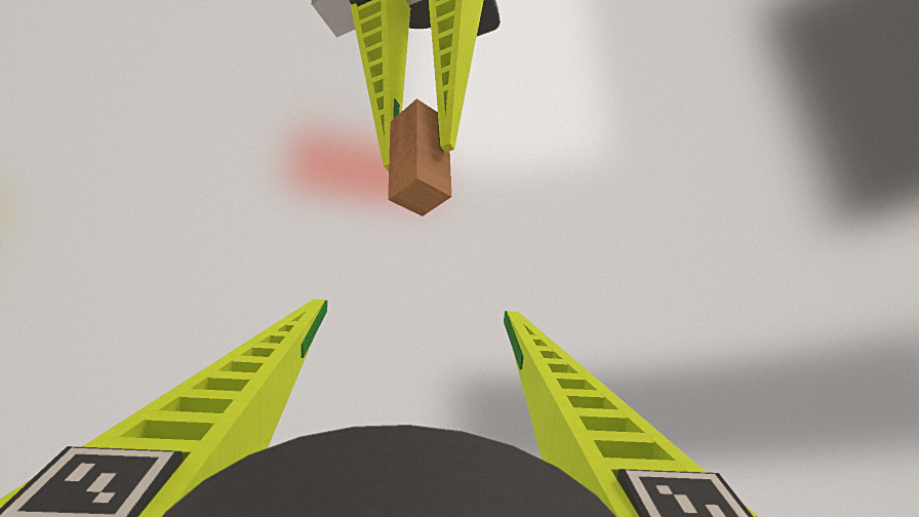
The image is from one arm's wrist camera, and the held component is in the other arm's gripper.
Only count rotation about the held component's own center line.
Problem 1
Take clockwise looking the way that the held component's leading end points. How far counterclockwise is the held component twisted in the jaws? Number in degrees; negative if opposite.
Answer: -22
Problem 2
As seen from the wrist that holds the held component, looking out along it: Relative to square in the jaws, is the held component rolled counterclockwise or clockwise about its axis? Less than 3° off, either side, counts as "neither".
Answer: clockwise
